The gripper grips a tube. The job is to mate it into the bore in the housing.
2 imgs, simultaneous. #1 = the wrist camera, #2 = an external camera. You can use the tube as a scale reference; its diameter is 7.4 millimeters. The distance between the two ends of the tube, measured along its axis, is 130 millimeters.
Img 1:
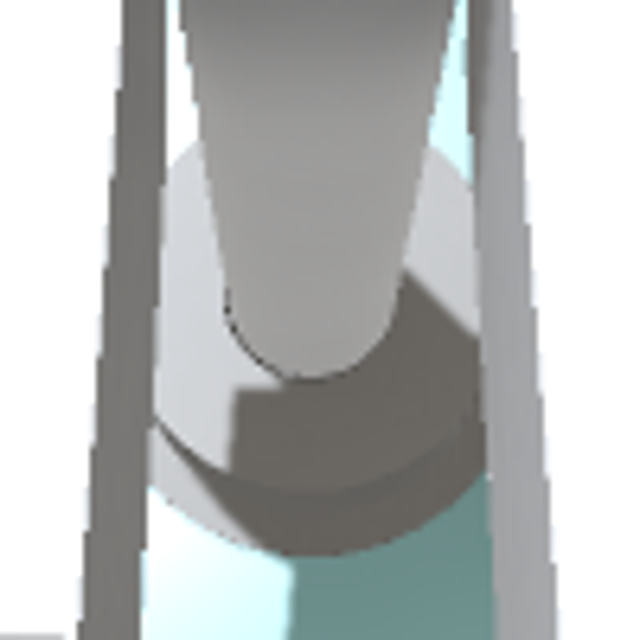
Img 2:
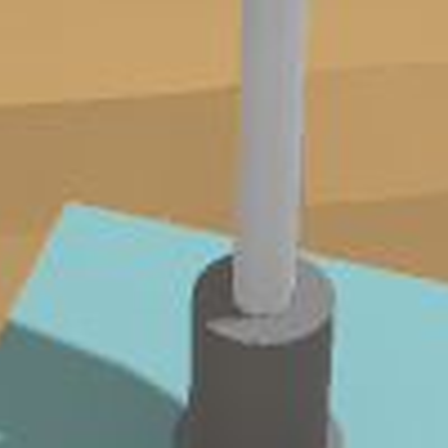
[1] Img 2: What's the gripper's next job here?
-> It's lined up and straight, so push it straight in.
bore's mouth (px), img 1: (309, 294)
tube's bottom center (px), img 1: (311, 292)
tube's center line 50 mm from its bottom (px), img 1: (313, 169)
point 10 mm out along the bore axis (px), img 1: (309, 273)
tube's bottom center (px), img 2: (263, 295)
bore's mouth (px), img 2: (263, 296)
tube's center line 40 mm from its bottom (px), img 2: (273, 28)
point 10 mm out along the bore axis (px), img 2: (265, 232)
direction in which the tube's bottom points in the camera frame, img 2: [-0.01, 0.68, 0.73]
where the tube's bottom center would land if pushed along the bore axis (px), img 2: (263, 296)
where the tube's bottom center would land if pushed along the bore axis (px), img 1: (311, 292)
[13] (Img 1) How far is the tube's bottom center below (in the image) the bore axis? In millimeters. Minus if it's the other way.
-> -0.1
